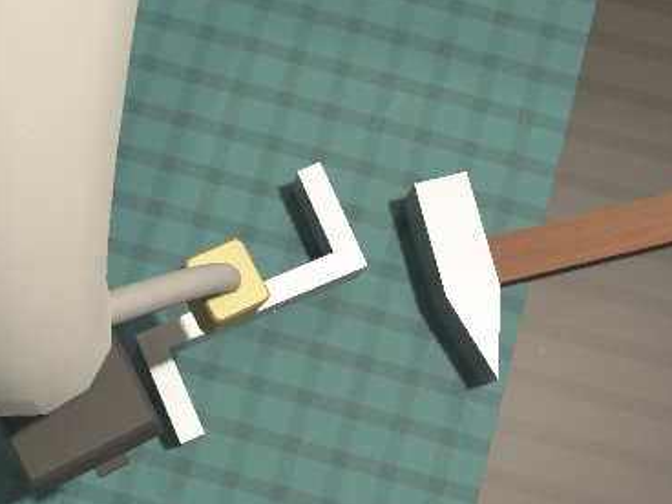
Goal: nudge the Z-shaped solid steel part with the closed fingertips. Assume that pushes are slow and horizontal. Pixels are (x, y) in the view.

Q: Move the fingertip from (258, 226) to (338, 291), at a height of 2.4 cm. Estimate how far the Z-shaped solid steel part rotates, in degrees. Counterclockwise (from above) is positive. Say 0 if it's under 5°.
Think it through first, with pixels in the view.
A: In the view, it goes mostly right.
The center of mass is at (250, 305). Projected to the push's height, it's at (251, 301).
The push's line passes above the center of mass.
Pushing right, above the center of mass, turns it clockwise.
Answer: -15
